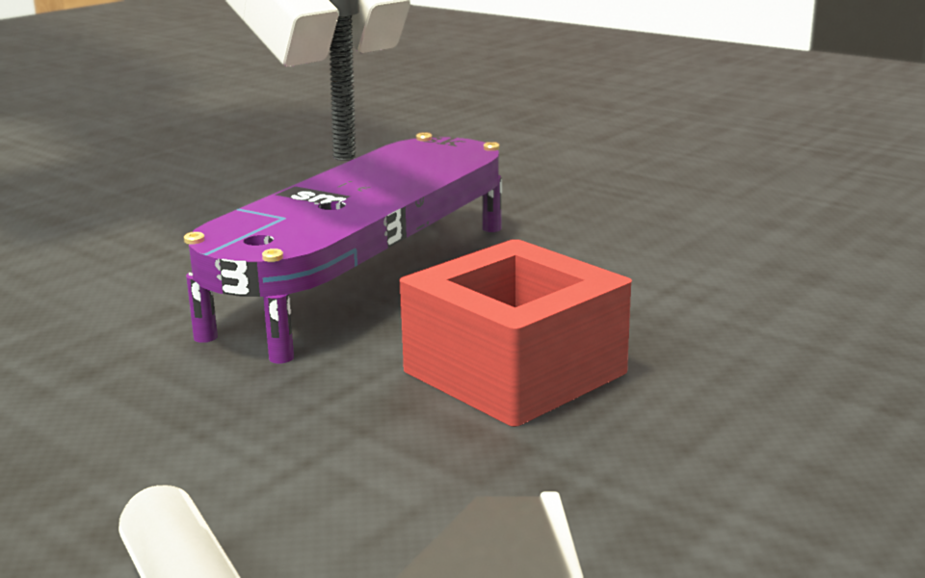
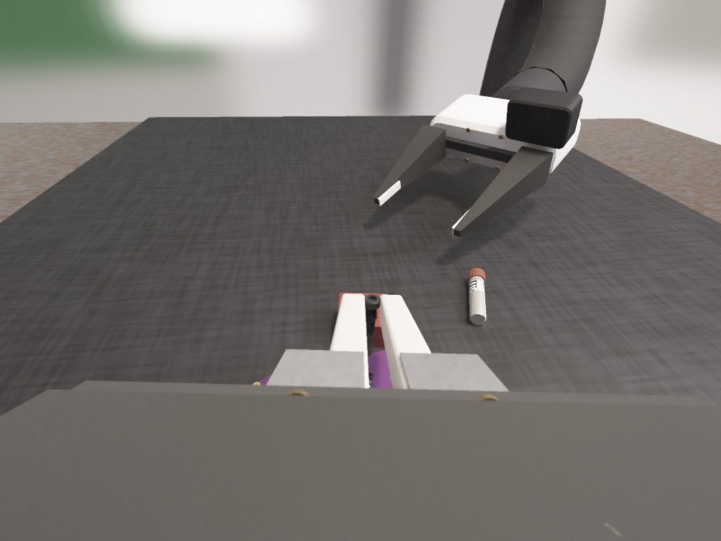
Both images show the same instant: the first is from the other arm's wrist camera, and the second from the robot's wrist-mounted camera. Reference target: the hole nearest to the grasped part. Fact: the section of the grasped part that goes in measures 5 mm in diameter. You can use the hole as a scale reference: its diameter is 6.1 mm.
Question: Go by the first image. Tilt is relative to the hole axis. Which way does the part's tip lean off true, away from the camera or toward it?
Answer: Away
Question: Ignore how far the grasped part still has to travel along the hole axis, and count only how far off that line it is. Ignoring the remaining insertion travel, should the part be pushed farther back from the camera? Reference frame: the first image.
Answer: Yes.
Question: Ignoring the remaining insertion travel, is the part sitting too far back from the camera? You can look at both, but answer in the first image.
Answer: No.
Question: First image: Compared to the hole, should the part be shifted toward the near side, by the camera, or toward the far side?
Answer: Toward the far side, 4.4 mm.
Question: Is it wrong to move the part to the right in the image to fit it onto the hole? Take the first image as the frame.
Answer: Yes
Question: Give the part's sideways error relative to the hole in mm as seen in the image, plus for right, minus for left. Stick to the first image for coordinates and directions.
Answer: +3.4 mm
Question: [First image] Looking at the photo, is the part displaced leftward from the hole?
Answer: No
